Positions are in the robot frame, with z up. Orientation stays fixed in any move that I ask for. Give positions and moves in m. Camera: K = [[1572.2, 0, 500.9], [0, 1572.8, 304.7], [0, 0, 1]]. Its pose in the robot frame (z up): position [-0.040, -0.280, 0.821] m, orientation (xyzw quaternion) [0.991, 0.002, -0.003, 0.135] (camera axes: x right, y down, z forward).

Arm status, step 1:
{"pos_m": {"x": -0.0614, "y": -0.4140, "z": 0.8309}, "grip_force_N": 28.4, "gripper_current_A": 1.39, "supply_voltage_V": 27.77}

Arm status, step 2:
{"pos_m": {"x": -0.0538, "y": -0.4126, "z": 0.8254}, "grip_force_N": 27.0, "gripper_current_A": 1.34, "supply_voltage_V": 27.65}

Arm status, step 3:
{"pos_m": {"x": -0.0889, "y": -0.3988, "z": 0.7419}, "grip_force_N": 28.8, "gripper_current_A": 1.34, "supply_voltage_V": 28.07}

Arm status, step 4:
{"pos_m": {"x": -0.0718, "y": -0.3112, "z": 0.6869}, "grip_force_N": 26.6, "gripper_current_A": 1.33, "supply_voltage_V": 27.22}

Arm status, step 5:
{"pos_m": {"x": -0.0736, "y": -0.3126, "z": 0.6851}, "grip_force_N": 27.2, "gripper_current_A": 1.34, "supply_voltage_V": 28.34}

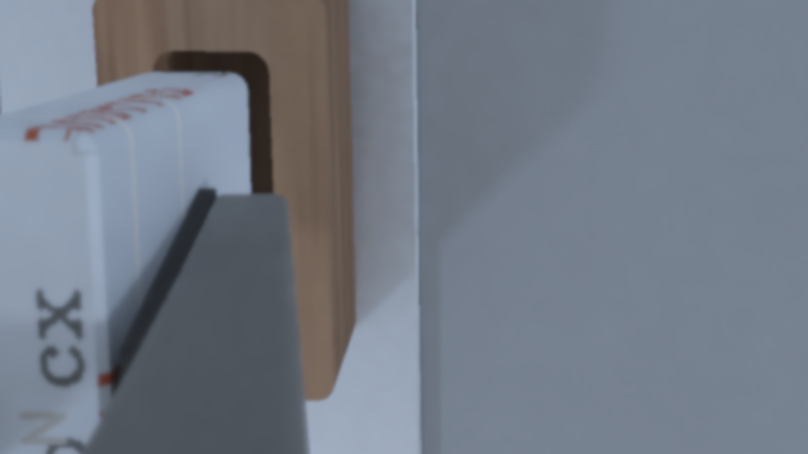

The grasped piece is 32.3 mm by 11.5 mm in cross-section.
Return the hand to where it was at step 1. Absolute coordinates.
{"x": -0.0614, "y": -0.4140, "z": 0.8309}
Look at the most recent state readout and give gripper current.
1.34 A
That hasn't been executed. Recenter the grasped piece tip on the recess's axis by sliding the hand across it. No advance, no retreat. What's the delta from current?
{"x": 0.0000, "y": 0.0004, "z": 0.0000}
